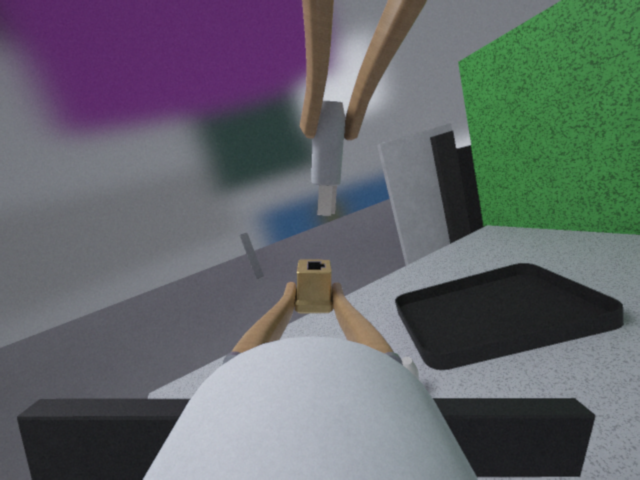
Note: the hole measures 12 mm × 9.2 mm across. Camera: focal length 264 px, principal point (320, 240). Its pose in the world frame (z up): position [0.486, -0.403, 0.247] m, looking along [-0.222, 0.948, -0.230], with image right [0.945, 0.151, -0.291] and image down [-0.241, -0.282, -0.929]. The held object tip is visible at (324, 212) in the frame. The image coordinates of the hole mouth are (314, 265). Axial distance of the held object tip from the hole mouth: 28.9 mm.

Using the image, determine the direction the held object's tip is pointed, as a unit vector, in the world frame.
[-0.35, 0.06, -0.94]
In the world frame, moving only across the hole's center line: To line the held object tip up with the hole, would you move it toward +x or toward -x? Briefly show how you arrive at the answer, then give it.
Move to the right ≈ -4.8 mm, along [0.94, 0.15, -0.31]
Move away from the viewer ≈ -2.1 mm, along [-0.14, 0.99, 0.05]
x: -4.8 × 0.94 + -2.1 × -0.14 = -4.2 mm
Answer: -x
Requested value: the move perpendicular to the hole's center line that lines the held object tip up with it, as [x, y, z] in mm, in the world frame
[-4.3, -2.8, 1.4]
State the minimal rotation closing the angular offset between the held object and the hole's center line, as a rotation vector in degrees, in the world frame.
[-3, -2, 1]
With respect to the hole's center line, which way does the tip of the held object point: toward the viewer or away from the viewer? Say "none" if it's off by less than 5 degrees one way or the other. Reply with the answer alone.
none
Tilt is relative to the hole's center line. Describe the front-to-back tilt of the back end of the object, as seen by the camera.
Leaning toward the camera
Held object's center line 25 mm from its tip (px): (326, 162)
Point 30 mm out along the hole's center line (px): (314, 210)
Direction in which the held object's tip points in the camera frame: [-0.05, 0.94, 0.35]
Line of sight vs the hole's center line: 68 degrees
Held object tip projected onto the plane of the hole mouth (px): (323, 264)
